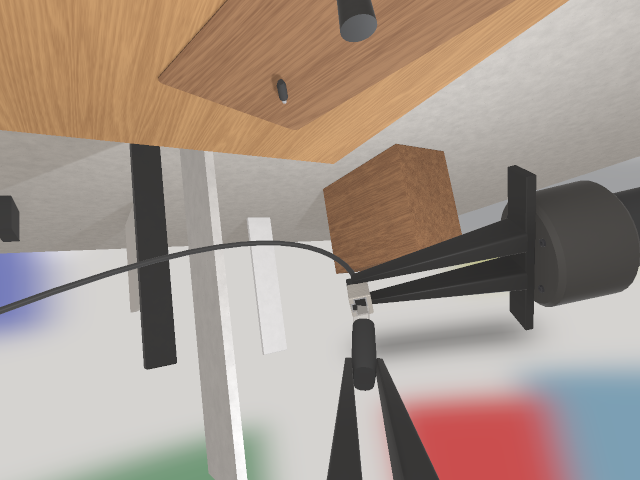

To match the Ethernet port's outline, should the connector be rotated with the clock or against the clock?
against

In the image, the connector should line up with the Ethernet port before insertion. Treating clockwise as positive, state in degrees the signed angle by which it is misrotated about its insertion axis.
+13°

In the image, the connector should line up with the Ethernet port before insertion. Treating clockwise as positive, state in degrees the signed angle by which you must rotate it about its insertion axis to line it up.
-13°

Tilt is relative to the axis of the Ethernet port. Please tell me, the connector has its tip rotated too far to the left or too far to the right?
Too far to the right.

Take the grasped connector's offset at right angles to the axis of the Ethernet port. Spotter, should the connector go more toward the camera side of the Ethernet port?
No
